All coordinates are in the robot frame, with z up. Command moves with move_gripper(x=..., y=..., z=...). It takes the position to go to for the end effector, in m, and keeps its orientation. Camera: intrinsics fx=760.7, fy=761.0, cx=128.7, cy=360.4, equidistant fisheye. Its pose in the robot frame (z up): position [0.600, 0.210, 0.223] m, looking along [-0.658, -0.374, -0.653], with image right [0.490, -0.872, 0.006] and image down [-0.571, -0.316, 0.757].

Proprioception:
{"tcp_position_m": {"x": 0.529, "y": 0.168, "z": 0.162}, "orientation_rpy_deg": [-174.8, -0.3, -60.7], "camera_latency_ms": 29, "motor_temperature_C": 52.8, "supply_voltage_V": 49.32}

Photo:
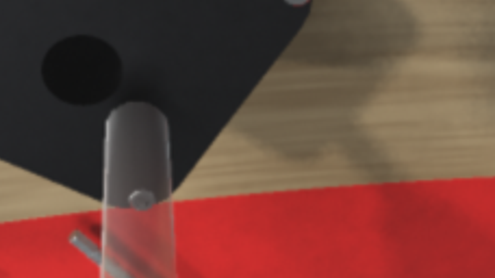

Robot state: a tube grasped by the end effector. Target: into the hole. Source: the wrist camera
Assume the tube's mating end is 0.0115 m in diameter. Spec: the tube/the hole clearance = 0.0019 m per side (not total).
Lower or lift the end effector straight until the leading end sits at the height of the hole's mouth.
move_gripper(x=0.529, y=0.168, z=0.156)

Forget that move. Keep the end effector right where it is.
move_gripper(x=0.529, y=0.168, z=0.162)

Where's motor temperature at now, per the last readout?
52.8 C
